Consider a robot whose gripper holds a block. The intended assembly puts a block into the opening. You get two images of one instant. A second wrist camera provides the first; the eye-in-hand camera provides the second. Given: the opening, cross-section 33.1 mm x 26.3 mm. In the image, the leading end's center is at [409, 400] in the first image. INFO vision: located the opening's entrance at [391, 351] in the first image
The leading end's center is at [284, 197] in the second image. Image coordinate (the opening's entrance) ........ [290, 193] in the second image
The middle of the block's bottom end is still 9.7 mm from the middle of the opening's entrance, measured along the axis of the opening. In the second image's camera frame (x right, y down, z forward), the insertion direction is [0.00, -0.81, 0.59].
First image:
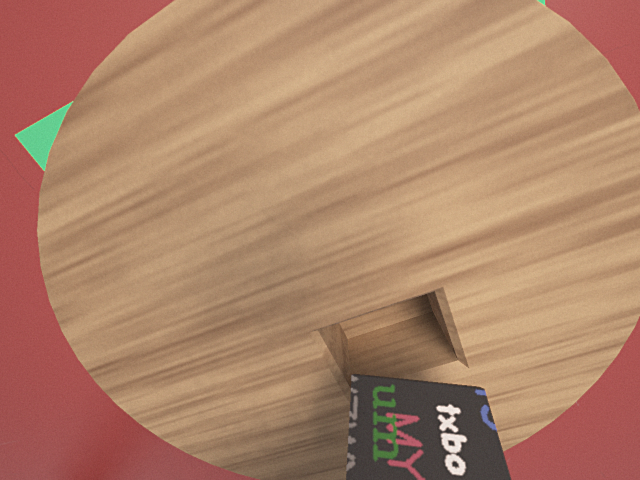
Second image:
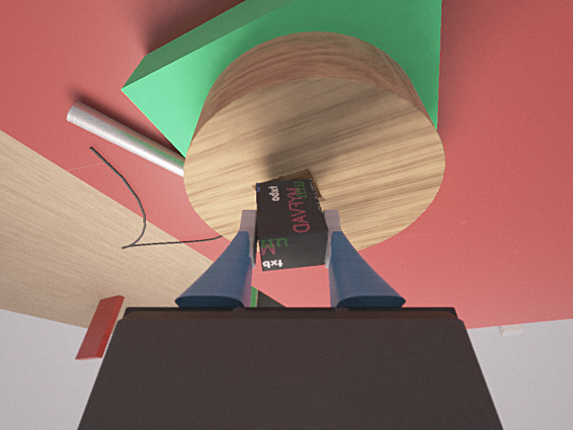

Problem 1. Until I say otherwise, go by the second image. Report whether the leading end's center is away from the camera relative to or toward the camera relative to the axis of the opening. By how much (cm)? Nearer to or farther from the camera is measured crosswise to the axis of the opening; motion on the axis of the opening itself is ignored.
0.75 cm toward
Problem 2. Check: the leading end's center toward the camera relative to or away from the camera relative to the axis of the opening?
Toward
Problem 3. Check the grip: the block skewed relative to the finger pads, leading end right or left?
Left
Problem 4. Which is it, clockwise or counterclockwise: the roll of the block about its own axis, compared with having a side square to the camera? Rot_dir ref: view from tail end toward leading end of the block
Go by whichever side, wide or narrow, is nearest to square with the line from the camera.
Clockwise
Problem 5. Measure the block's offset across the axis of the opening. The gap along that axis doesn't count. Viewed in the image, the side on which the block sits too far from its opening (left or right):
Left
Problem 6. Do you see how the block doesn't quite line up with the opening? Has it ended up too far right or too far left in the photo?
It's ended up too far left.
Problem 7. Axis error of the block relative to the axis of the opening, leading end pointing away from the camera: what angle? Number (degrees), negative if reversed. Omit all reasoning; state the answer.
13
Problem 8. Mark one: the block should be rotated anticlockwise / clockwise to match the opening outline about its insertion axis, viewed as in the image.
anticlockwise
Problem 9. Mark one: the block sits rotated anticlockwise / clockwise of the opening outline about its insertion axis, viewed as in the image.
clockwise
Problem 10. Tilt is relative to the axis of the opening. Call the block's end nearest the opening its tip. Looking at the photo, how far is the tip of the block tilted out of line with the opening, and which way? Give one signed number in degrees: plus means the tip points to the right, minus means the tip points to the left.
-7°
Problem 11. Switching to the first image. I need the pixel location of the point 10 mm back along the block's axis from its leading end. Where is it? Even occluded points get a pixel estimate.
[413, 445]
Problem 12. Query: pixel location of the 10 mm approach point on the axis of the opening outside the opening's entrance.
[398, 381]
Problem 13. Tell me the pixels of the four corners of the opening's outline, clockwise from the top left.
[317, 335], [437, 295], [460, 365], [352, 396]
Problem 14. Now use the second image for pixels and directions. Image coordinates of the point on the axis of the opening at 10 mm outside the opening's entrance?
[290, 205]
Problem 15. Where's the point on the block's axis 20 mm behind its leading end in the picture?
[288, 220]
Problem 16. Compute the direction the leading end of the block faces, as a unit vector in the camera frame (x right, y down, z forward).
[-0.12, -0.65, 0.75]
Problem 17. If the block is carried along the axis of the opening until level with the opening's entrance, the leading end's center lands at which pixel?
[284, 184]
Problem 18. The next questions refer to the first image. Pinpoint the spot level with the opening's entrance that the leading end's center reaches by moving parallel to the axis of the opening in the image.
[400, 370]
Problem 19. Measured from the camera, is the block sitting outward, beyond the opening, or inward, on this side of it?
Outward
